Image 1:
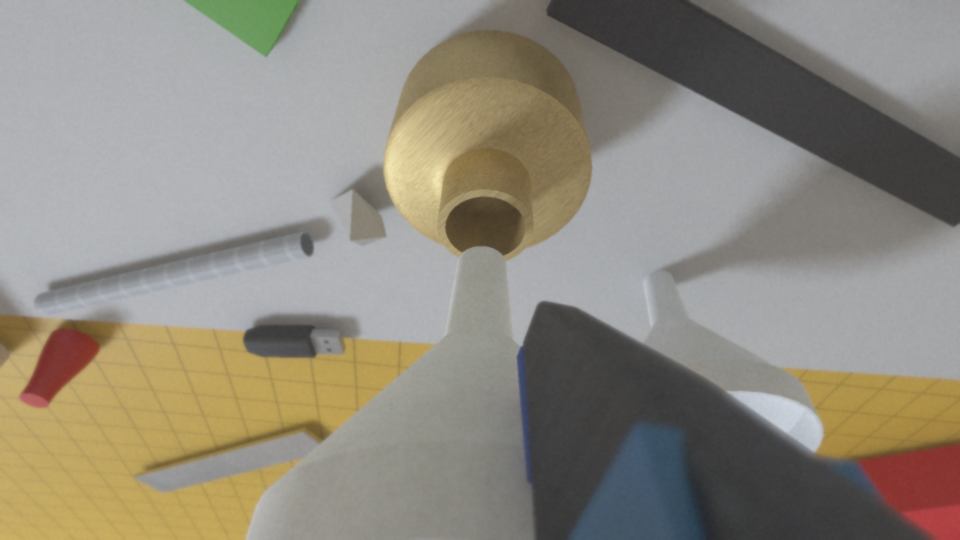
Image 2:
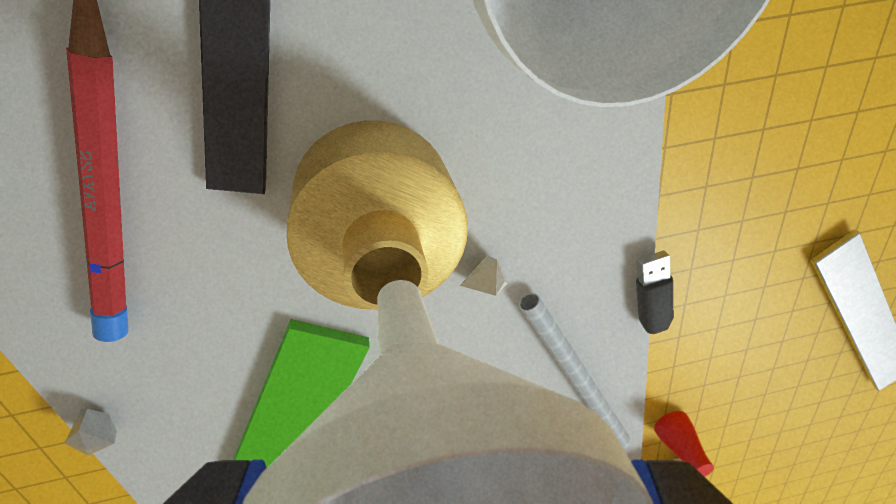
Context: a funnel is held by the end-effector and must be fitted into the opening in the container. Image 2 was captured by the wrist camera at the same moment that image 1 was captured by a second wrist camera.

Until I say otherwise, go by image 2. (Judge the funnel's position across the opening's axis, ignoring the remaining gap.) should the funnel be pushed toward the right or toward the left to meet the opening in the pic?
toward the left
